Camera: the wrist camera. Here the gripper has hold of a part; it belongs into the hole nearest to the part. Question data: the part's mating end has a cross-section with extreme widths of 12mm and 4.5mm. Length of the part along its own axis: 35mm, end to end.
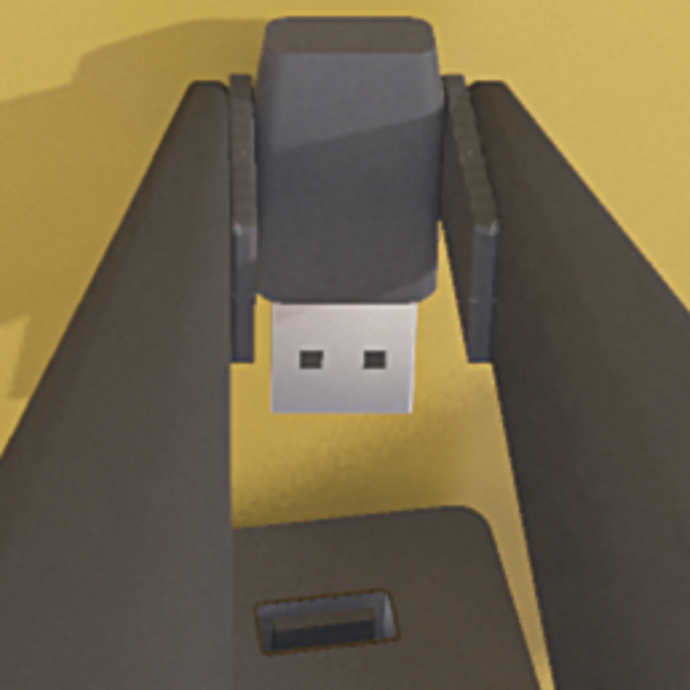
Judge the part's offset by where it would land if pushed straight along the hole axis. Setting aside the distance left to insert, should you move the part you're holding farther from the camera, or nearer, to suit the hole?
Nearer
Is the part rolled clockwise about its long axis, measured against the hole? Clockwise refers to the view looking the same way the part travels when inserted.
Yes
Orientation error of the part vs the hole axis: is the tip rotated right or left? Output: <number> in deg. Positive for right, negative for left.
1
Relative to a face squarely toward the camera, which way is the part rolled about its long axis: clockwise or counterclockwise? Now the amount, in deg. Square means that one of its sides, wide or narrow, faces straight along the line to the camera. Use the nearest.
Counterclockwise, 4 degrees
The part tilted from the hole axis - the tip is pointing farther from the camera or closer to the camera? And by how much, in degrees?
Closer, 9 degrees
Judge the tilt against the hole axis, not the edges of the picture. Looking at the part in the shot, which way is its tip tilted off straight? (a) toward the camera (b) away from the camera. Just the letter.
a
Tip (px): (339, 397)
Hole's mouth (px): (326, 621)
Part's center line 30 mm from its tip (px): (348, 91)
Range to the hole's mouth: 18.9 cm
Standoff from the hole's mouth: 28.5 mm
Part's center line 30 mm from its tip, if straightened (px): (355, 125)
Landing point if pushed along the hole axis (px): (327, 611)
